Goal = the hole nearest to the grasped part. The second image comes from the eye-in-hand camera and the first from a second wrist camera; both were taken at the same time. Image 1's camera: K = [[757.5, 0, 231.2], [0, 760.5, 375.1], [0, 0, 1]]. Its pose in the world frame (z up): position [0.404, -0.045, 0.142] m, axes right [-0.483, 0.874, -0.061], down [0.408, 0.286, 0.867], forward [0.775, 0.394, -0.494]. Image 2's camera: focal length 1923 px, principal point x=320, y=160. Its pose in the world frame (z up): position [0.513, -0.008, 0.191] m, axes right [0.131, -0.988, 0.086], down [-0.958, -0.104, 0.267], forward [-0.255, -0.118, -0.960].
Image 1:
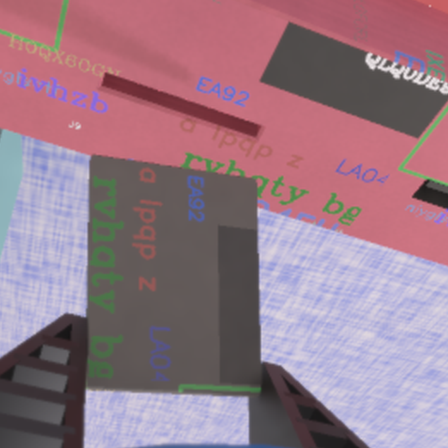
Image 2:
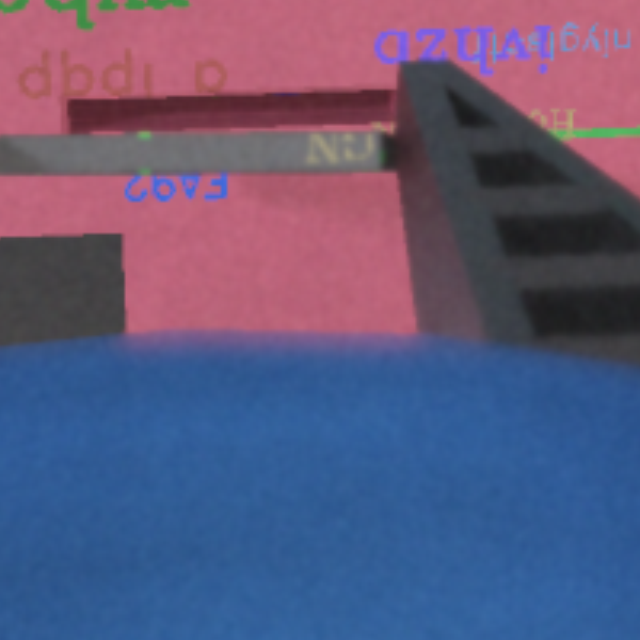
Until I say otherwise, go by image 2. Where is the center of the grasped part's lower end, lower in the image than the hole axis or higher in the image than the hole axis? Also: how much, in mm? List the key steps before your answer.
Leading end at x=240, y=159, hole at x=233, y=113
Gap along the axis ≈ 12.4 mm
Pushed straight in, it lands at x=233, y=114
Its miss has a component of 1.2 px toward the bottom of the picture
Scale that way ≈ 13.07 px/mm
Offset = 1.2 / 13.07 = 0.1 mm
So: 0.1 mm lower
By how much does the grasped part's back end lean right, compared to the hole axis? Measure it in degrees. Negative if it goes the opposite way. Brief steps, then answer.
Leading end at x=240, y=159
30 mm back along its center line: x=157, y=154
If it were straight, that would be at x=267, y=310
The difference has a component of 106.4 px left
At about 18.97 px/mm, that's 106.4 / 18.97 = 5.6 mm
Its back end leans asin(5.6 / 30) = 11° that way, so its leading end points right
So: -11
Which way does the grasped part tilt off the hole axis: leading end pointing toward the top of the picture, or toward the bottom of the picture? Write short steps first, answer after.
Leading end at x=240, y=159
30 mm back along its center line: x=157, y=154
If it were straight, that would be at x=267, y=310
The difference has a component of 149.3 px toward the top of the picture
At about 18.06 px/mm, that's 149.3 / 18.06 = 8.3 mm
Its back end leans asin(8.3 / 30) = 16° that way, so its leading end points toward the bottom of the picture
So: Down
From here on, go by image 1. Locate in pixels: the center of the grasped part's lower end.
x=175, y=169
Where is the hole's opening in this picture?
x=182, y=108
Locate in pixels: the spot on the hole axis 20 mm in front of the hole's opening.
x=169, y=210
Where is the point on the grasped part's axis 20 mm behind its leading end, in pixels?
x=175, y=306
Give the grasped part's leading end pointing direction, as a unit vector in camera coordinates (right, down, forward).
[-0.02, -0.98, 0.19]
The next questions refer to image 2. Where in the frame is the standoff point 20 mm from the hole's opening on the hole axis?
x=247, y=189
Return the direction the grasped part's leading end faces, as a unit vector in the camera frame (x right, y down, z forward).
[0.11, 0.01, 0.99]
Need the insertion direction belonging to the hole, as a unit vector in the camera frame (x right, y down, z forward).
[-0.09, -0.27, 0.96]
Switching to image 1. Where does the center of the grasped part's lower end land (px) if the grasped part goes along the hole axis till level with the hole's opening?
x=183, y=108
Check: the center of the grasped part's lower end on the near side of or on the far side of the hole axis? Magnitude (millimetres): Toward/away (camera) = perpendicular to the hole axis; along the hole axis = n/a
0.1 mm to the near side
